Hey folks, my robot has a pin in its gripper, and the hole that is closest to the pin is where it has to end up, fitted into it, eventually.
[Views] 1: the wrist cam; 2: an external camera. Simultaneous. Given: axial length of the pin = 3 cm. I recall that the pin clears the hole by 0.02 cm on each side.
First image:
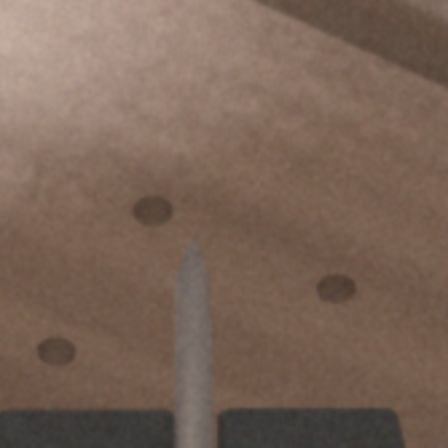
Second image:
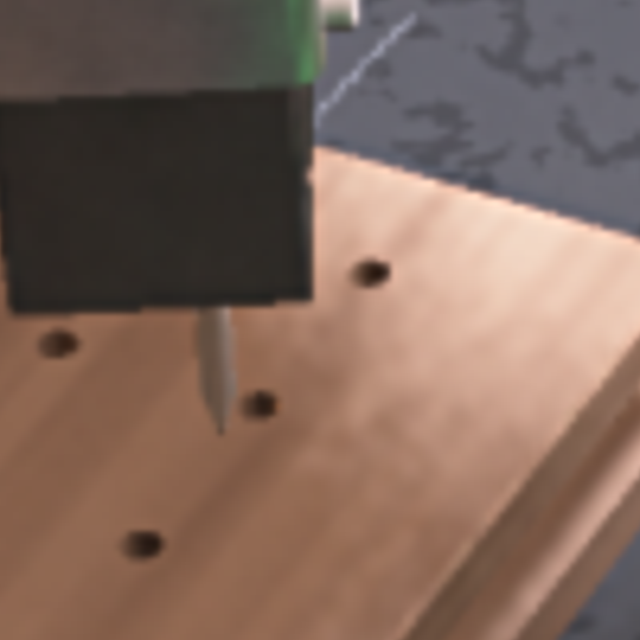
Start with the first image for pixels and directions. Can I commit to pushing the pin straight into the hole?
No. Move the pin 2 mm left and 2 mm closer to the camera. Then slide it straight in.
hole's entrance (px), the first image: (153, 211)
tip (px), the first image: (192, 238)
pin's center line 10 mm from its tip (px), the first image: (194, 376)
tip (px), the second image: (221, 433)
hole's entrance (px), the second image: (257, 406)
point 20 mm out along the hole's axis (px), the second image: (233, 120)
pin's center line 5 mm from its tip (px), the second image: (216, 363)
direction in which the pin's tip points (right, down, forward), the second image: [0.03, 0.75, 0.66]
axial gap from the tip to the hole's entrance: 0 mm
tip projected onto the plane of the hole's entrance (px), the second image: (221, 435)
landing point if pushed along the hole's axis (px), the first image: (192, 236)
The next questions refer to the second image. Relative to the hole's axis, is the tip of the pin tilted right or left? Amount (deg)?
left, 1 degree
